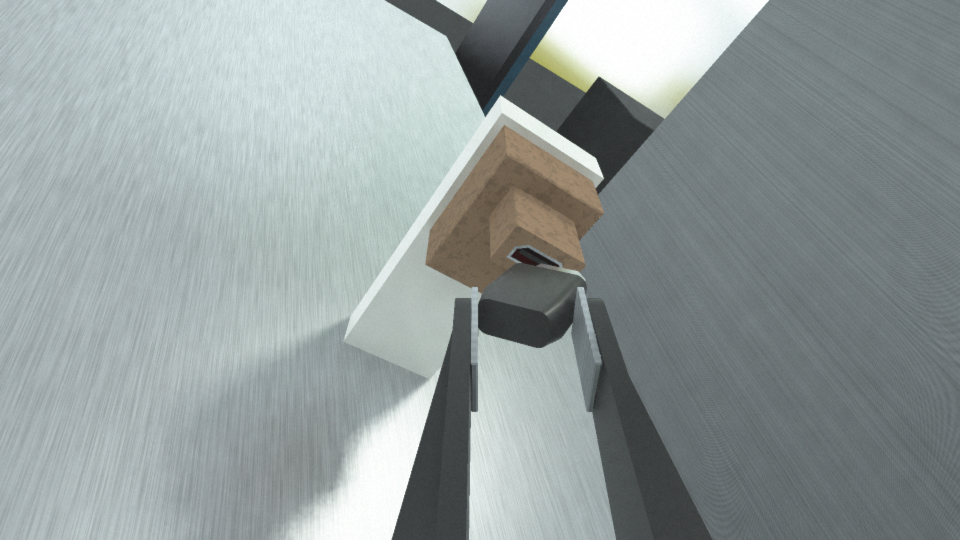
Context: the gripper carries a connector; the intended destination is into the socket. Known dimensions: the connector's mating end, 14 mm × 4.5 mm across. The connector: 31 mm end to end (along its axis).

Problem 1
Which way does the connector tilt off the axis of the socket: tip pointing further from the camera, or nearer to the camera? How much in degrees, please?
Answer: 21° further

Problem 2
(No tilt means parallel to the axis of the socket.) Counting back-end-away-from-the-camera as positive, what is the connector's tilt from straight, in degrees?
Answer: -21 degrees

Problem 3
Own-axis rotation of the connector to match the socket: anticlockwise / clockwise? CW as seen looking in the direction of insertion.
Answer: clockwise

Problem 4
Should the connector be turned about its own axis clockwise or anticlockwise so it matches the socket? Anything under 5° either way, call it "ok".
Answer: clockwise

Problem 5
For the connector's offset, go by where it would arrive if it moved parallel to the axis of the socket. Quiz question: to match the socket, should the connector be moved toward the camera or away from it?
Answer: Toward it

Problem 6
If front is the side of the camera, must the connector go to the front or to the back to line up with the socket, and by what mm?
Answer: To the front, 1.7 mm.

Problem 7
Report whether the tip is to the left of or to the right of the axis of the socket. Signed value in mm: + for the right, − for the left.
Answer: 4.5

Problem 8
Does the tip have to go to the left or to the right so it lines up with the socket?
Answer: left

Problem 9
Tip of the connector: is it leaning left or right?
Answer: Right.

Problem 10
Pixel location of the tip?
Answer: (558, 275)

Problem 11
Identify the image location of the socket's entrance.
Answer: (538, 262)

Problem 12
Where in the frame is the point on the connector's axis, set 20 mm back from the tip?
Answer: (531, 303)

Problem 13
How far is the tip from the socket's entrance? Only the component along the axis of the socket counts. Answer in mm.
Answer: 4.6 mm

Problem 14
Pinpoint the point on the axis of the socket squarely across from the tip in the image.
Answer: (539, 273)

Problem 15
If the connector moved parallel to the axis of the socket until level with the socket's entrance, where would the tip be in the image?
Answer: (556, 264)
